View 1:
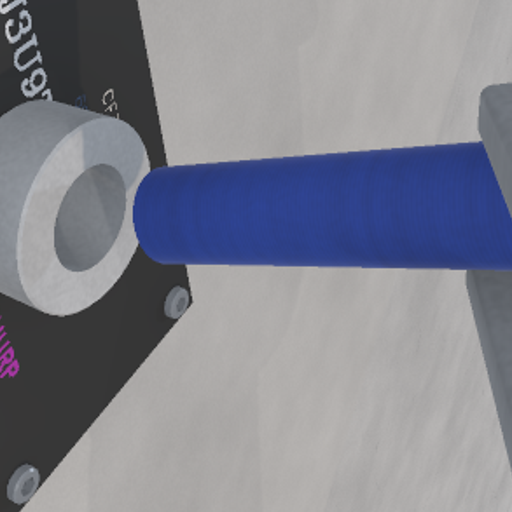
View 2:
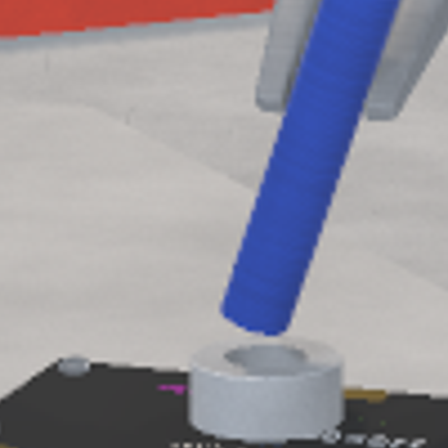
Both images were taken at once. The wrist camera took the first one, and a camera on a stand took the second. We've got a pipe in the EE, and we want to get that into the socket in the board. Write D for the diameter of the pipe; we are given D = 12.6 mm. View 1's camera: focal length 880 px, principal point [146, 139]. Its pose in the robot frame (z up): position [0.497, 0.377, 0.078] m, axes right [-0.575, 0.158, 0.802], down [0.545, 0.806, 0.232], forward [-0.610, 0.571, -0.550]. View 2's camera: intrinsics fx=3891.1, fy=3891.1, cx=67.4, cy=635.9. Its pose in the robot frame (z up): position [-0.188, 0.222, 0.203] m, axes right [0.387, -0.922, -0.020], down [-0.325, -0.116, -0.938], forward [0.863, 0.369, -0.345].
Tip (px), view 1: [166, 214]
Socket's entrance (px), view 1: [91, 218]
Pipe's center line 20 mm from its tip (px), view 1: [297, 211]
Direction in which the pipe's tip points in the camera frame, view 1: [-0.73, 0.08, 0.67]
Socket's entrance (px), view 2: [266, 356]
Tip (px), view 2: [254, 317]
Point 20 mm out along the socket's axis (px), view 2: [265, 246]
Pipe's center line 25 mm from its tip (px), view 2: [296, 191]
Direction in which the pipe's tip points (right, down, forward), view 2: [-0.27, 0.83, 0.50]
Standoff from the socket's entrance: 8.5 mm
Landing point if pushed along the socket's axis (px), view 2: [254, 363]
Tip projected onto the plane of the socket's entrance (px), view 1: [115, 197]
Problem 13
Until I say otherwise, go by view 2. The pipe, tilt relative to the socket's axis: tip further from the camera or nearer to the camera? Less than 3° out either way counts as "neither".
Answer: Further
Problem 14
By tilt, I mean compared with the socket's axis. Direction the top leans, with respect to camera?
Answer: Toward the camera.
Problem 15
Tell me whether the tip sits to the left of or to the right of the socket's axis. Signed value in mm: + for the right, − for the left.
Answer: -2.0
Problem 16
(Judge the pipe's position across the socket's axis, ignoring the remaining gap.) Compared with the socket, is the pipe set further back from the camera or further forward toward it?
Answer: Further forward
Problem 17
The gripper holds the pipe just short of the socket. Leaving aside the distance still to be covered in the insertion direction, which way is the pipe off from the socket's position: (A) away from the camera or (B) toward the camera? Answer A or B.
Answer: B
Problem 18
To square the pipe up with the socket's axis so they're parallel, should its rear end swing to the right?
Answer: No
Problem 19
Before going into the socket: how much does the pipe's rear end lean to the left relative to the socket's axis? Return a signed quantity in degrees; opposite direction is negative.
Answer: -17
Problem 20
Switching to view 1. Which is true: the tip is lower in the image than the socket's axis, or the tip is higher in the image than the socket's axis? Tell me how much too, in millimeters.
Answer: Higher, 3.6 mm
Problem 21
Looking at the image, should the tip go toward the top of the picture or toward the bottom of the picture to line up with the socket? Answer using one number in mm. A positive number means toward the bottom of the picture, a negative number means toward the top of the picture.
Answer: 3.6
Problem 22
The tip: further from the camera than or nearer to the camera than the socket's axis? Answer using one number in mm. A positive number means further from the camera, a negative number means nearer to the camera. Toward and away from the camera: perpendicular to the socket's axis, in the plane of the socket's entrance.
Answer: 3.5
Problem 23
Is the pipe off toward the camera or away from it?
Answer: away
